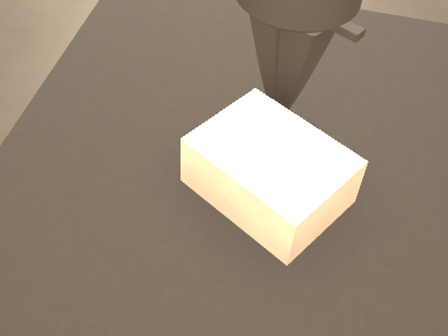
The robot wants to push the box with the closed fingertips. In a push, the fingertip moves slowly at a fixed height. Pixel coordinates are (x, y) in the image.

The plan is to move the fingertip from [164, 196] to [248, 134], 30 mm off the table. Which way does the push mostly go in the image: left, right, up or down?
right

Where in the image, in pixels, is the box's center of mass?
[270, 171]

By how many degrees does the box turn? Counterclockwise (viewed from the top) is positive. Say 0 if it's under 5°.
-35
